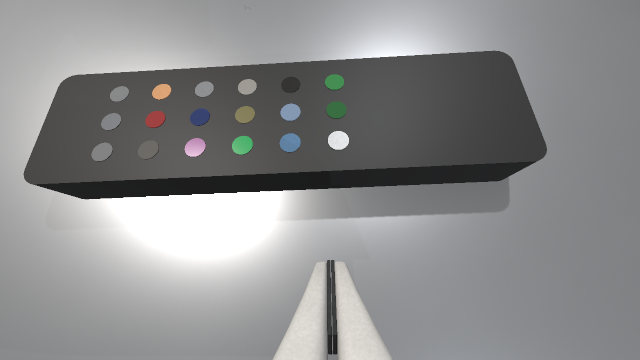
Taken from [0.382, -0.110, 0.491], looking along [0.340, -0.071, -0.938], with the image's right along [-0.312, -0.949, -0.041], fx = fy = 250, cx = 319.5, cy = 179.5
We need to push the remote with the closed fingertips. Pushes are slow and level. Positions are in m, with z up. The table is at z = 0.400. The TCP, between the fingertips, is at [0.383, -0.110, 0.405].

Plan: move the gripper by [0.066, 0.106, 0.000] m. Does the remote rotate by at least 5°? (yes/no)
no

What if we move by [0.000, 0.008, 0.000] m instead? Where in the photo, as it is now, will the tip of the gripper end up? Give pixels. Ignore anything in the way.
[306, 277]

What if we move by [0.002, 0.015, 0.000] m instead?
[284, 277]
